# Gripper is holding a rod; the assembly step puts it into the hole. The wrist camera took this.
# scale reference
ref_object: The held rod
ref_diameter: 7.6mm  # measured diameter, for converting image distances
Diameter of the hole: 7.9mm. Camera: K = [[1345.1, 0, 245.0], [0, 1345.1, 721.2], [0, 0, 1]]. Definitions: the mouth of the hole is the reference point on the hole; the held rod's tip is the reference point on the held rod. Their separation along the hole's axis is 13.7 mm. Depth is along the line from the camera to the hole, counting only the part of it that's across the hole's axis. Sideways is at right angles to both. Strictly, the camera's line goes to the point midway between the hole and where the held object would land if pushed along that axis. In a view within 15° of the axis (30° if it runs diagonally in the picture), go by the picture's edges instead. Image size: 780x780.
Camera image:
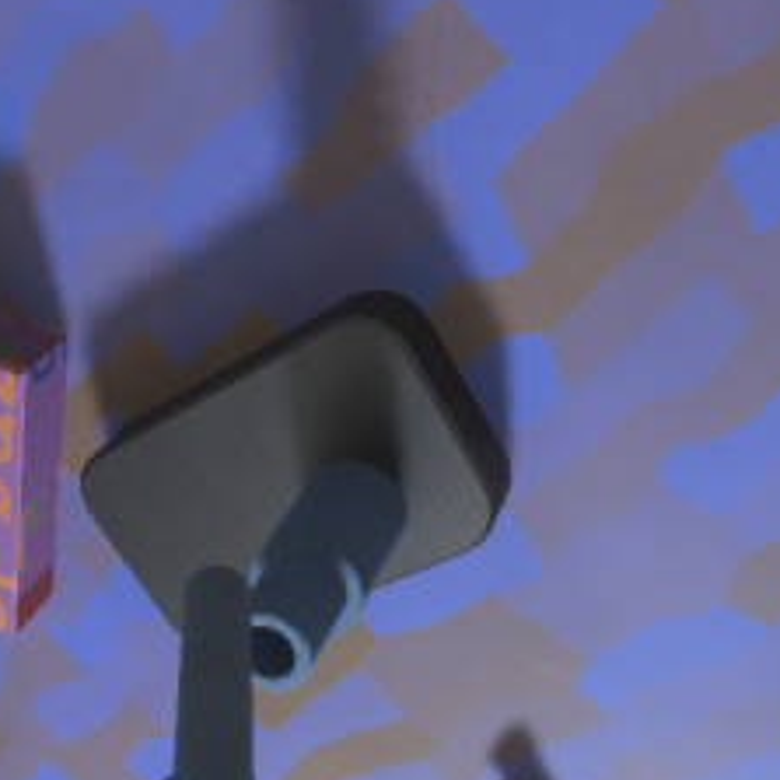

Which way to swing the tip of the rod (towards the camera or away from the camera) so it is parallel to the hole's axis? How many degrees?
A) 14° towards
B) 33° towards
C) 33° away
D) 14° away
A

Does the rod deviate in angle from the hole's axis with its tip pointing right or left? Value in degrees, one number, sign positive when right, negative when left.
-17

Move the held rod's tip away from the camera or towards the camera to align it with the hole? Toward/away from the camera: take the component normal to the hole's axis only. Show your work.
Tip at [217, 595], hole at [265, 652]
Gap along the axis ≈ 13.7 mm
Pushed straight in, it lands at [259, 536]
Its miss has a component of 93.1 px towards the camera
Scale that way ≈ 6.28 px/mm
Offset = 93.1 / 6.28 = 14.8 mm
Final answer: Away
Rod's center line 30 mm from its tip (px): [214, 750]
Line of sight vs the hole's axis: 40°
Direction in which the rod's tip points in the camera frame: [-0.01, -0.57, 0.82]
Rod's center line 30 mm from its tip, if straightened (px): [103, 754]
